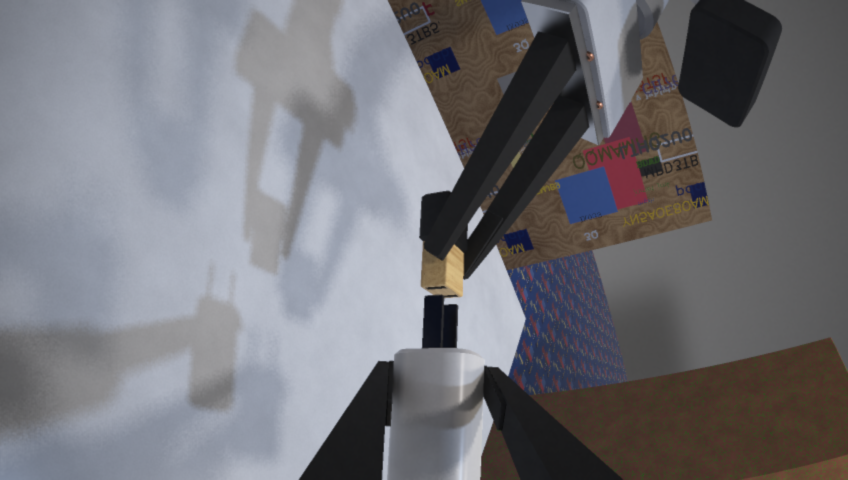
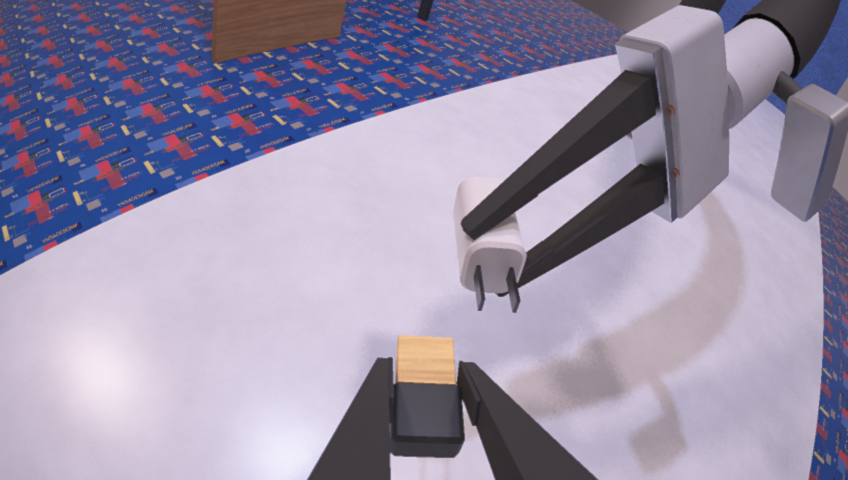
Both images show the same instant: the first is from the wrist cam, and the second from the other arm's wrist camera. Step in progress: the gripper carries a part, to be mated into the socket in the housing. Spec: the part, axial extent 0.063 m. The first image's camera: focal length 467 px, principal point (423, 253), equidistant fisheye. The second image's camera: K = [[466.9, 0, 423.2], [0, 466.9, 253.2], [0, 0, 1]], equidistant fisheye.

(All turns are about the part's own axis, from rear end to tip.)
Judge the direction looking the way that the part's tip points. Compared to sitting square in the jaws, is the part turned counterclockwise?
Yes
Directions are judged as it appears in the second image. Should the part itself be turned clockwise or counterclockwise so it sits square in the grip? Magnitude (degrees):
Counterclockwise, 28.9°
